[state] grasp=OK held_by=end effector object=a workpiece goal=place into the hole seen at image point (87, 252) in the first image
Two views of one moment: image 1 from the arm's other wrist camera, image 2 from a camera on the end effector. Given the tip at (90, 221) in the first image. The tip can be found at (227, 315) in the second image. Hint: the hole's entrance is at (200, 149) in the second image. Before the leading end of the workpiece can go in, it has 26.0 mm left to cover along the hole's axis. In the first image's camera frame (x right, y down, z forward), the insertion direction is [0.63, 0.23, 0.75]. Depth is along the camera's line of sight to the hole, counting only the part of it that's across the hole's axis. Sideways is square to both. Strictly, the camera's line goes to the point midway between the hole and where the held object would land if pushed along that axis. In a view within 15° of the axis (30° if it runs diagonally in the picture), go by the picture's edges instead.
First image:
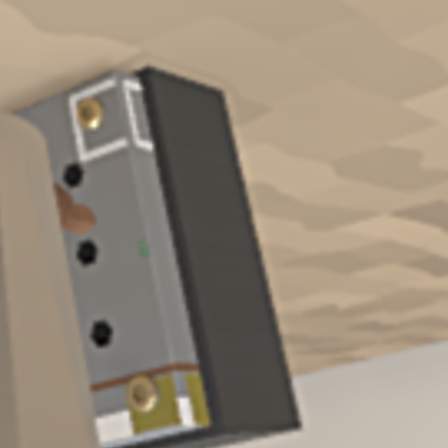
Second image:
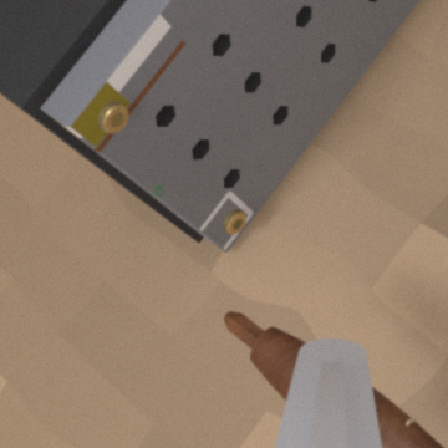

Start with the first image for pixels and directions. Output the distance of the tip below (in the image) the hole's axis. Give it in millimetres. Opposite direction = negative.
-4.2
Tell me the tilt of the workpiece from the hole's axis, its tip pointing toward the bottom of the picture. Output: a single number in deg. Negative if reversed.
3
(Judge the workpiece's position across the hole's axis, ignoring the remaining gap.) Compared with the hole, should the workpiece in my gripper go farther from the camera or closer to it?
It should go farther from the camera.
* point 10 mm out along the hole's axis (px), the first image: (46, 247)
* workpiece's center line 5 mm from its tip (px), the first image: (67, 215)
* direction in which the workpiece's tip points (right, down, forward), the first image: [0.62, 0.27, 0.73]
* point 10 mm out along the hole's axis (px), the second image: (241, 176)
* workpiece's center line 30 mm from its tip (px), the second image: (374, 433)
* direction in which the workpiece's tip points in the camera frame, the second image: [-0.74, -0.52, 0.42]
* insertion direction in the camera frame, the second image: [-0.74, -0.49, 0.46]
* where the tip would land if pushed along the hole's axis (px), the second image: (121, 233)
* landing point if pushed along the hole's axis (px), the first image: (197, 238)
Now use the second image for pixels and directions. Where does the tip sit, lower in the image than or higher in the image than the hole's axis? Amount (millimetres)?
lower, 19.0 mm
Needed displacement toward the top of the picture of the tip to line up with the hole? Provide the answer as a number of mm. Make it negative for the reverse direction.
19.0
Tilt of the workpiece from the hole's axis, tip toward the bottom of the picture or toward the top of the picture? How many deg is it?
up, 1°
